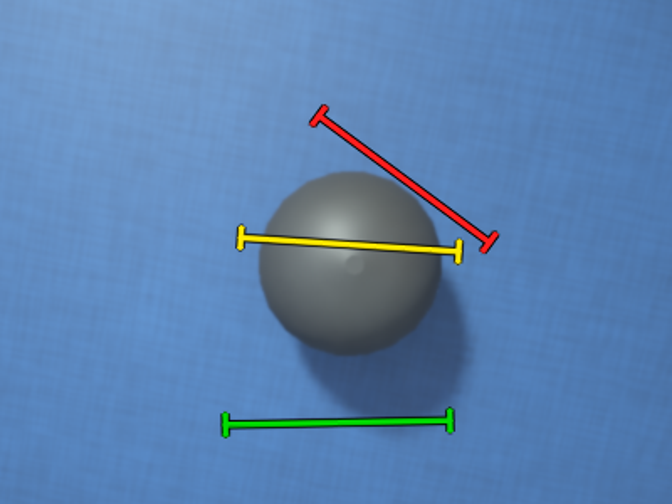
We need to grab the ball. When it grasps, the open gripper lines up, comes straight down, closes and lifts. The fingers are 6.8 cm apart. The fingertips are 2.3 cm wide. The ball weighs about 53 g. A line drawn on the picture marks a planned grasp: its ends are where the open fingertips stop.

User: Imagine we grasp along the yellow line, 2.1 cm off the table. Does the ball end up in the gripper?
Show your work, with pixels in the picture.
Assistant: Open fingertips: [240, 237] and [458, 251]
Way in: clear.
The fingers overlap it by 3.4 cm from their tips.
Width at the pads: 5.4 cm
Once gripped, the pads press on it head-on.
Weight: about 53 g
Center of mass: [349, 265], 0.7 cm horizontally from the middle of where it's gripped
The pads can hold that.
Answer: Yes.
